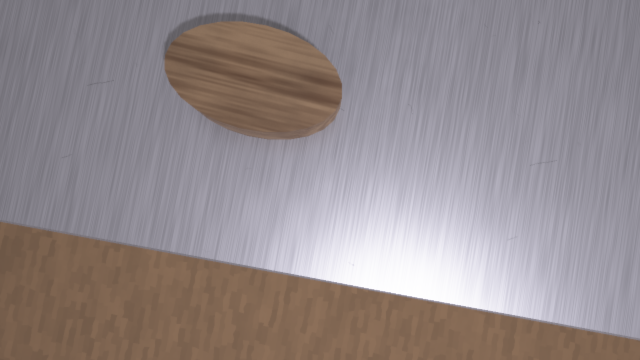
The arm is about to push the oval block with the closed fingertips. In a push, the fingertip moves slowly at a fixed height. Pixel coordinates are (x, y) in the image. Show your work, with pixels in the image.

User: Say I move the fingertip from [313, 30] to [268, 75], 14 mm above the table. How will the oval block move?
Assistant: Center of mass: [256, 83]
The line of the push goes through the center of mass.
That leaves almost no lever to turn it.
Answer: It slides along with almost no turn.
